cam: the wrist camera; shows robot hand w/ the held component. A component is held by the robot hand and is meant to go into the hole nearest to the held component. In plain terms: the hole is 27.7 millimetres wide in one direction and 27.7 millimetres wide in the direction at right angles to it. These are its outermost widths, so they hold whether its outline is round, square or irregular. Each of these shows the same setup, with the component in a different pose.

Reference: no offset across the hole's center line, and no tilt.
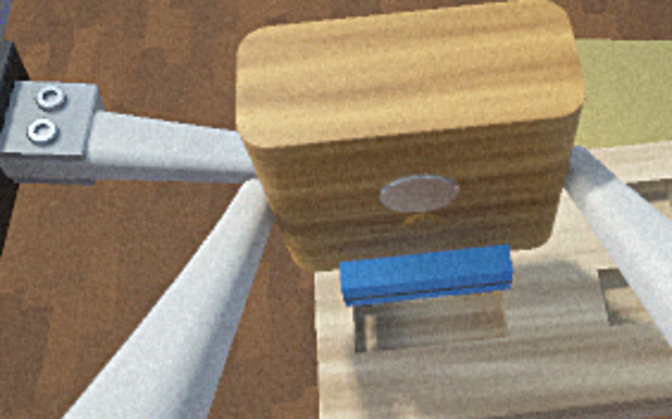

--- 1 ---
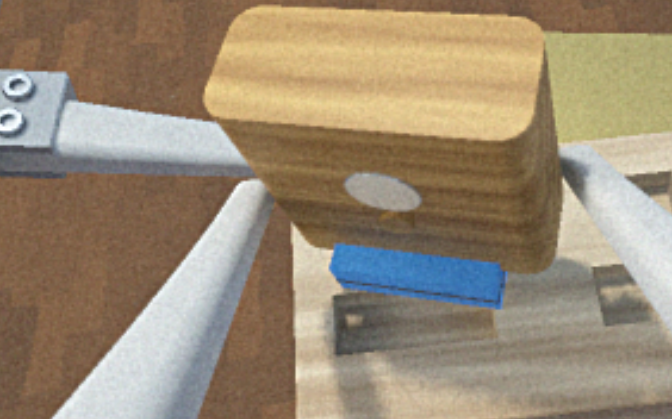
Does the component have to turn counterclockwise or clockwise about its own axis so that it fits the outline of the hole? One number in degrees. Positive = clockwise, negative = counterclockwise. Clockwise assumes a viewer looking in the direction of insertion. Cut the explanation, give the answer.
-18

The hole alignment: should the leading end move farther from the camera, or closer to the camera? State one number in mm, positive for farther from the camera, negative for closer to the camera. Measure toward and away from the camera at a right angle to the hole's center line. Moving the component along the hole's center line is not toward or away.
-2

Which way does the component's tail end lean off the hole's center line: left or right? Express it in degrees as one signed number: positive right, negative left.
-9
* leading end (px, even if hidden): (437, 226)

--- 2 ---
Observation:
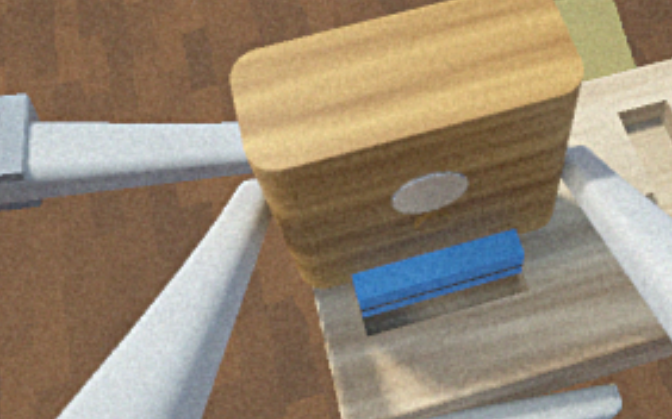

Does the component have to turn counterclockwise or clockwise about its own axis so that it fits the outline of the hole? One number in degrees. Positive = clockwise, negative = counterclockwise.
0

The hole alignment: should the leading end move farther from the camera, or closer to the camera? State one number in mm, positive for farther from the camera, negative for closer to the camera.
0

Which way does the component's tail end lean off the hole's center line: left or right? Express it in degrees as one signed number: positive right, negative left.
0
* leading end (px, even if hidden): (421, 224)

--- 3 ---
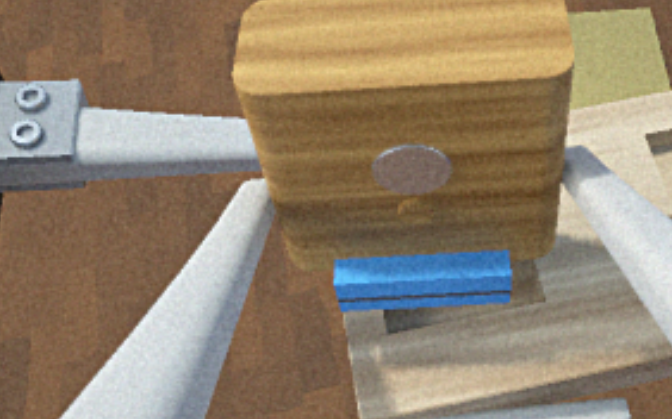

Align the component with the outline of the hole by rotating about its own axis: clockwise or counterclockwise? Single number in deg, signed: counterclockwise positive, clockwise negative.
9

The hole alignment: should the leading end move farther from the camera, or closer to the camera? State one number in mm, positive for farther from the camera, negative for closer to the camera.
4

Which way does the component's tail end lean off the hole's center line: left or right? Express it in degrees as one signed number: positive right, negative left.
-1
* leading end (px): (423, 239)

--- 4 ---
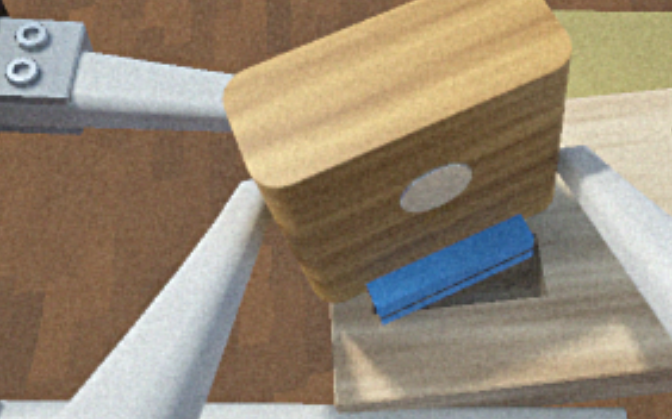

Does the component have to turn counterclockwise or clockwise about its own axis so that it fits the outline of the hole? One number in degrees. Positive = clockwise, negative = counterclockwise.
18

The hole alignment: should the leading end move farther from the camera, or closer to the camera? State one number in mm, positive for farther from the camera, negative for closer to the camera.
0

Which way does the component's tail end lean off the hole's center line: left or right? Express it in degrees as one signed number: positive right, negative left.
-3
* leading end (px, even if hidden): (425, 225)

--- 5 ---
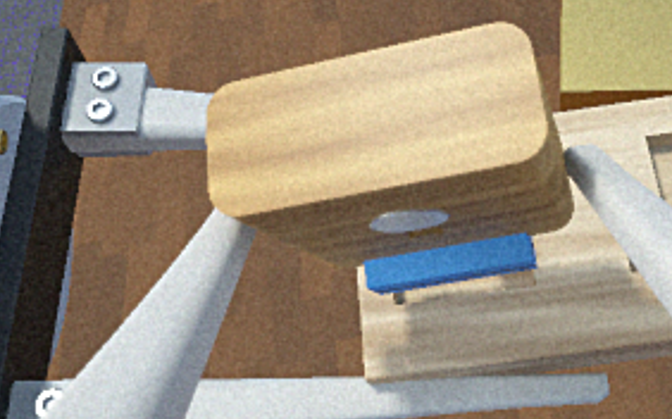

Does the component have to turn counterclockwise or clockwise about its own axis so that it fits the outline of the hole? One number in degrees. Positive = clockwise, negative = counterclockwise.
0

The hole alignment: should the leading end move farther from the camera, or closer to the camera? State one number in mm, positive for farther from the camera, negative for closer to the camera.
6

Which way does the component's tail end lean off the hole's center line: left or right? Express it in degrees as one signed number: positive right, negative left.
-9
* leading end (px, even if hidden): (448, 206)
